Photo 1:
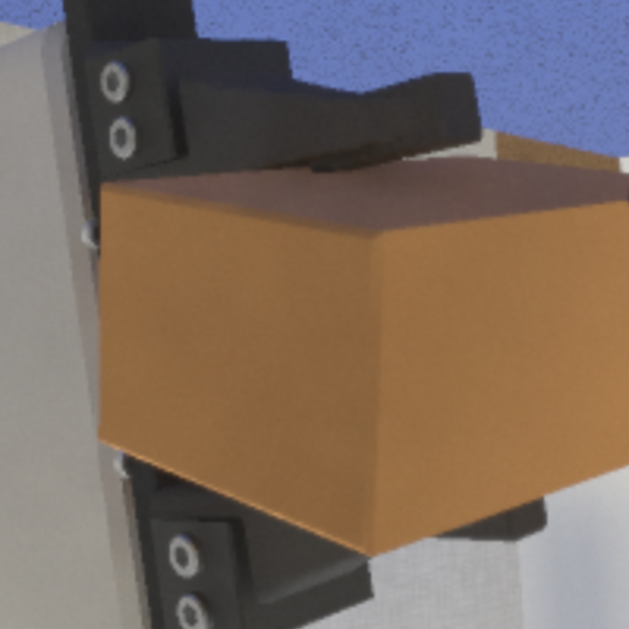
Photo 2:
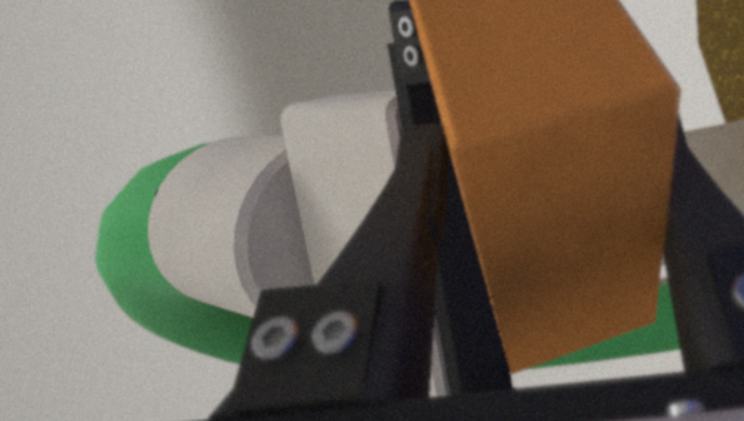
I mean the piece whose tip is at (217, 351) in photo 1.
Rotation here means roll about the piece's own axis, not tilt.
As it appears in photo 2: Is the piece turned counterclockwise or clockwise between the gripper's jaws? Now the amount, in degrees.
counterclockwise, 15°

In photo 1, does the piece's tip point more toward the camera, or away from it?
toward

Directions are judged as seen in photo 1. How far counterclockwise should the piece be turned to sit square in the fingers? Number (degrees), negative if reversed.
15

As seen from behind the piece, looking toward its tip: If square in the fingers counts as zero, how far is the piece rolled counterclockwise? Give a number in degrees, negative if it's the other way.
15
